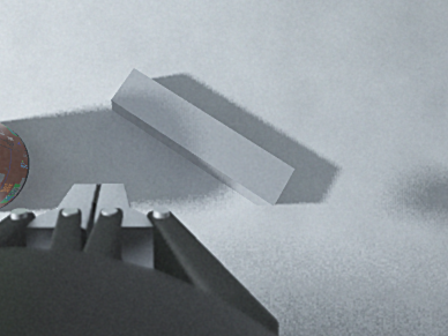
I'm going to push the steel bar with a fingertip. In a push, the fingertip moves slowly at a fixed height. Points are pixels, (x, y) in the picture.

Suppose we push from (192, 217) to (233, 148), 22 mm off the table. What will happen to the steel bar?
It slides, and turns counterclockwise by about 25° (seen from above).
